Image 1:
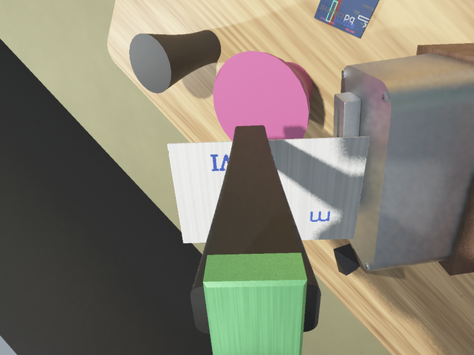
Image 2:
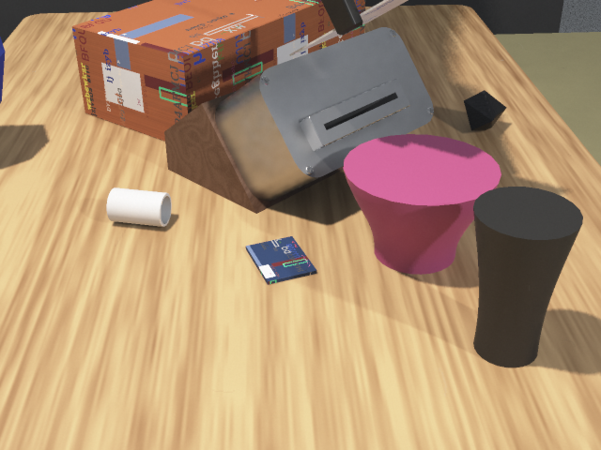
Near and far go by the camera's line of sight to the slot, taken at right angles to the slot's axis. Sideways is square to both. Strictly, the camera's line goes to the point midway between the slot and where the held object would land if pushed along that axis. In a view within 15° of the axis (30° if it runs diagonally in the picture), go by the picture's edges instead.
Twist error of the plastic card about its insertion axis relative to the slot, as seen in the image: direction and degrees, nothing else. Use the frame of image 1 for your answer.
counterclockwise 2°

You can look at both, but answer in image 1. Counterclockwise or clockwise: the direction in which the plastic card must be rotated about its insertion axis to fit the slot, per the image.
clockwise

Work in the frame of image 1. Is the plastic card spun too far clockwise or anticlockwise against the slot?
anticlockwise

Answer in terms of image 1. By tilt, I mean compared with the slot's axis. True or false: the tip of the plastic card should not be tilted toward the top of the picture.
False

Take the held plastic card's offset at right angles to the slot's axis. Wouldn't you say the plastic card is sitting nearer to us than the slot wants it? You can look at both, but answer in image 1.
Yes

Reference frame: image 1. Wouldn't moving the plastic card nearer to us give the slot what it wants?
No

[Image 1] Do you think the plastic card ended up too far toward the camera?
Yes

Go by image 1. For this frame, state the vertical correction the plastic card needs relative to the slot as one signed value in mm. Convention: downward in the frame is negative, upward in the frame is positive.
+19 mm

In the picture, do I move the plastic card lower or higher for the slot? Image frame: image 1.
Move it higher in the picture.

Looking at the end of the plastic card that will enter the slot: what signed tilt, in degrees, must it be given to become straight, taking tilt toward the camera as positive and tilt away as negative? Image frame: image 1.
-2°

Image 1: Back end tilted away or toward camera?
away
